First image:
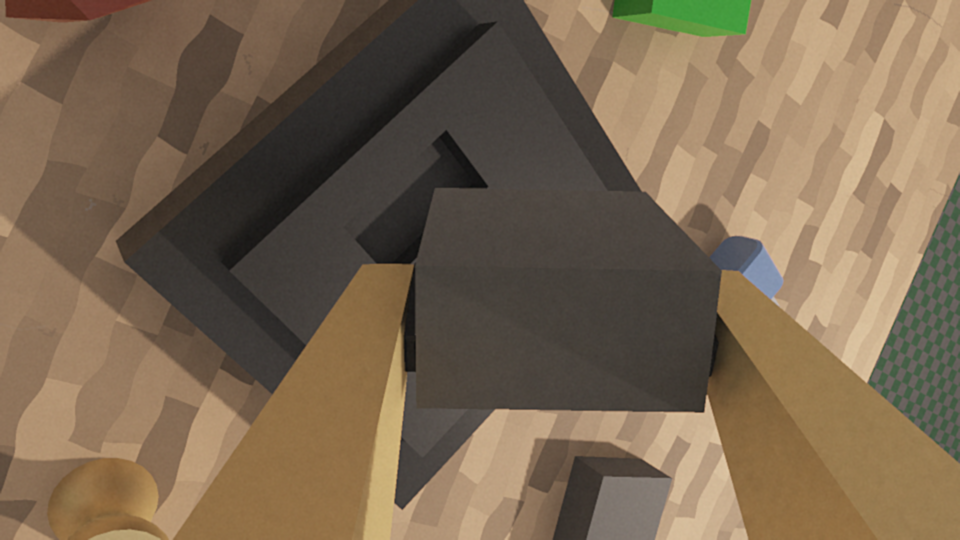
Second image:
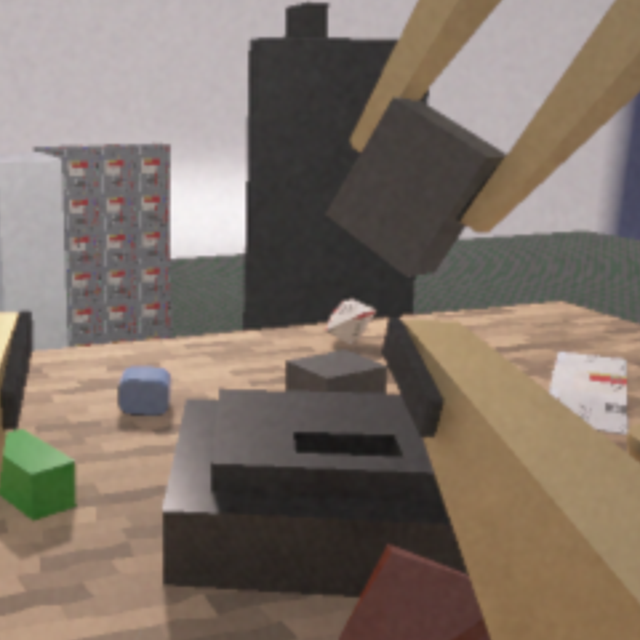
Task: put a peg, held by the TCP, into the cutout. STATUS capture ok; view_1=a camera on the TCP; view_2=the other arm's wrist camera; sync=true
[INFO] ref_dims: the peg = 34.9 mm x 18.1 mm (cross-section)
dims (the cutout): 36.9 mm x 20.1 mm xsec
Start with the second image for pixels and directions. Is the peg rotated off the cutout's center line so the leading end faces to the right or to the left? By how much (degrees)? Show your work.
Leading end at (379,243)
30 mm back along its center line: (430,162)
If it were straight, that would be at (385,148)
The difference has a component of 45.1 px to the right
At about 3.38 px/mm, that's 45.1 / 3.38 = 13.3 mm
Its tail end leans asin(13.3 / 30) = 26° that way, so its leading end points to the left
=> left, 26°
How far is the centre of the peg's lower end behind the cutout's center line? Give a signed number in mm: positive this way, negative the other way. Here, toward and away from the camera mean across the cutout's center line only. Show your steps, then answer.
The second image: leading end at (379,243), cutout at (346,443)
The first image: leading end at (538,242), cutout at (419,205)
Let g be the gap along the axis, d the offset away from the second image's camera, and s the offset to the right in the second image
s ≈ 7.1 mm
In the second image it looks 65.1 mm out along the axis: 0.92 g + 0.38 d = 65.1
In the first image it looks -0.6 mm across the axis (down is positive): 0.61 d + 0.79 s = -0.6
Solving: g = 75.0 mm, d = -10.2 mm
=> -10.2
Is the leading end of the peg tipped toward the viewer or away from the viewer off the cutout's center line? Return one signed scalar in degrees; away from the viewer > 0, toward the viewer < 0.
11
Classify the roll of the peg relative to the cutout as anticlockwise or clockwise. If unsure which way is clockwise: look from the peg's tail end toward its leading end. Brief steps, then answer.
Across its leading end, its midline runs from (340,213) to (421,274)
Matched to the cutout, that would run from (330,220) to (428,265)
So it's rolled about 39° clockwise
=> clockwise
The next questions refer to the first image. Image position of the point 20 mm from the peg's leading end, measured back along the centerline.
(548,280)
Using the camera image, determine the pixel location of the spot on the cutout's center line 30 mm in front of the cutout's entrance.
(473,224)
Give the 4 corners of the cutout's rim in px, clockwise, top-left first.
(343,227), (446,129), (488,186), (392,281)
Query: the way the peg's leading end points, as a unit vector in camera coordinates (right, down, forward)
[0.00, -0.31, 0.95]
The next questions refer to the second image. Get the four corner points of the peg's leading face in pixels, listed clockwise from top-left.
(325,214), (354,212), (434,272), (407,277)
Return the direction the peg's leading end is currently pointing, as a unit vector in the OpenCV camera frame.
[-0.37, 0.78, 0.51]
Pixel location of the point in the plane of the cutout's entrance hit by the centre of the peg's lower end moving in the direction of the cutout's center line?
(366,457)
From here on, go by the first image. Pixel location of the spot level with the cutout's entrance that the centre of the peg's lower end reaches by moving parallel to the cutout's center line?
(377,189)
